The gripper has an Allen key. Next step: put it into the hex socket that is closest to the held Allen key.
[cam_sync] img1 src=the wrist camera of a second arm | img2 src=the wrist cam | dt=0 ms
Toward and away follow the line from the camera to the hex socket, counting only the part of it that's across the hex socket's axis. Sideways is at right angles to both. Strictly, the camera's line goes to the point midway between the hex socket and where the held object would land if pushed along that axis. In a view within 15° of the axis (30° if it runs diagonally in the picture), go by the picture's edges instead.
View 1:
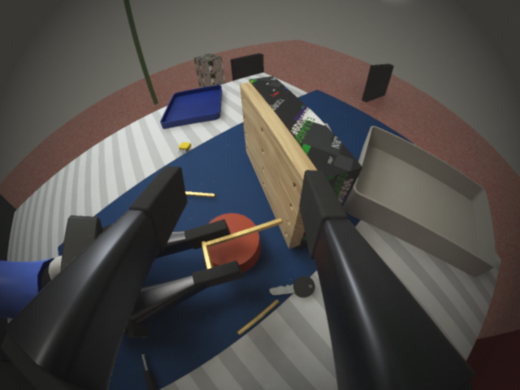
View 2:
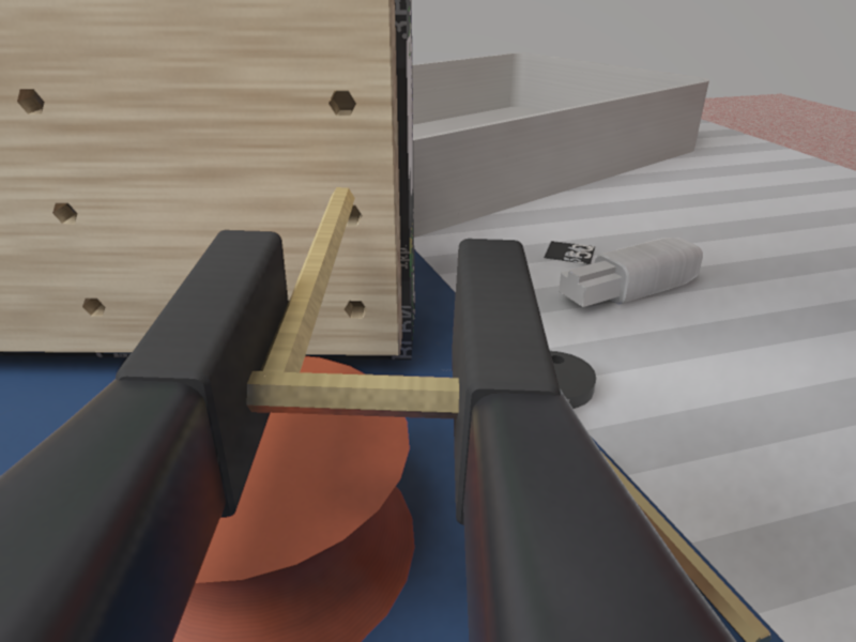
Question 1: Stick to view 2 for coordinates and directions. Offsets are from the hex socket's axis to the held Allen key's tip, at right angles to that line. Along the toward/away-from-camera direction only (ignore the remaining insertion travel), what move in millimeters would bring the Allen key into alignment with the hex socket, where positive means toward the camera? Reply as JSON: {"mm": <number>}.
{"mm": -5.9}
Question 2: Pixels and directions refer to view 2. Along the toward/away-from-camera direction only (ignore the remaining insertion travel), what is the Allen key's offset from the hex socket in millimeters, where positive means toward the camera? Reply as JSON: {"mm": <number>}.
{"mm": 5.9}
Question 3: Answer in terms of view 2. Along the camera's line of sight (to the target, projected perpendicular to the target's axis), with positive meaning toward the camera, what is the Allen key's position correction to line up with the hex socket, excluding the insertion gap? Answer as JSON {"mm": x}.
{"mm": -5.9}
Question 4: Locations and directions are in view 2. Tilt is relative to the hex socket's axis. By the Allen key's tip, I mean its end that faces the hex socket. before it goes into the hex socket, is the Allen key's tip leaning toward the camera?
yes
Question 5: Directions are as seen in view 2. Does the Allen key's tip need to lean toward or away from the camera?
It needs to lean away from the camera.
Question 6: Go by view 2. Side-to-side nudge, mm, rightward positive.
2.6 mm
